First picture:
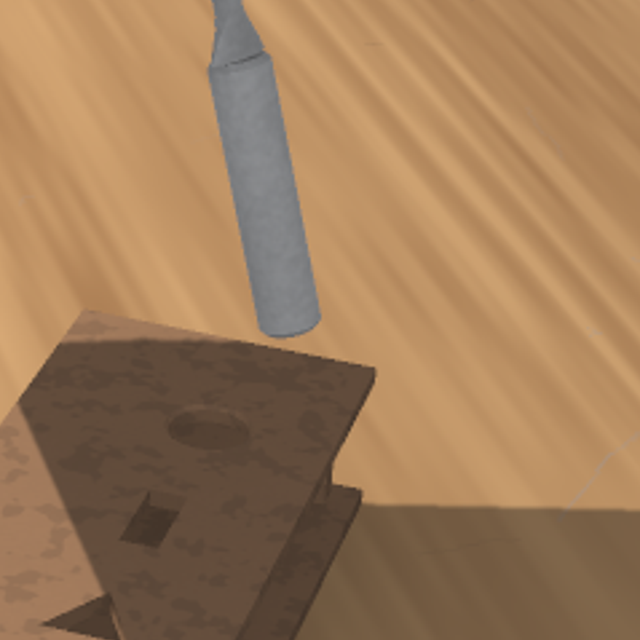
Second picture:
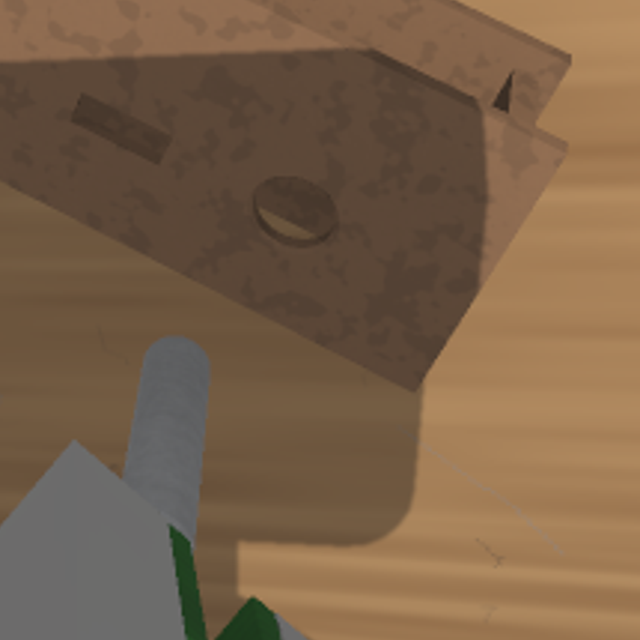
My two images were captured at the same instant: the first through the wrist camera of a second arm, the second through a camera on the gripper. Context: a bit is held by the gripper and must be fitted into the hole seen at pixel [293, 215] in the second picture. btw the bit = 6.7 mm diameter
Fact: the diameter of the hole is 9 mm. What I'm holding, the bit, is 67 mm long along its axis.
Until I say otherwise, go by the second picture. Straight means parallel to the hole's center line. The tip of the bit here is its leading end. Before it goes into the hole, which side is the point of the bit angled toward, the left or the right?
It's angled toward the left.
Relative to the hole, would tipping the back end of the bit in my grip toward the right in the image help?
No
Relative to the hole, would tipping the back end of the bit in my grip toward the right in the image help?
No
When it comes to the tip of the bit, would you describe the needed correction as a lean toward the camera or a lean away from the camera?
Toward
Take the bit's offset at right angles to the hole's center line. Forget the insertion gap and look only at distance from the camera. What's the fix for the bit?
Move it toward the camera.
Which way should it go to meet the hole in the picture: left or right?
Right
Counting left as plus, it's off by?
6.4 mm
